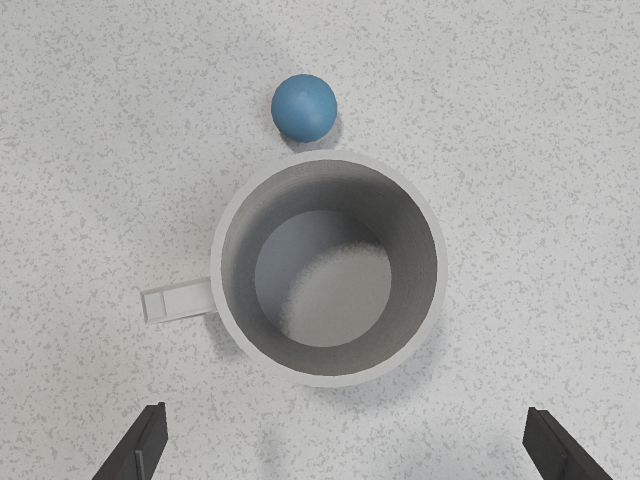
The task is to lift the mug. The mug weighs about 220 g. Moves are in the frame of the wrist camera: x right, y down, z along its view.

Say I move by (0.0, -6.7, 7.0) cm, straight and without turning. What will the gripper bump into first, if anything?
The mug
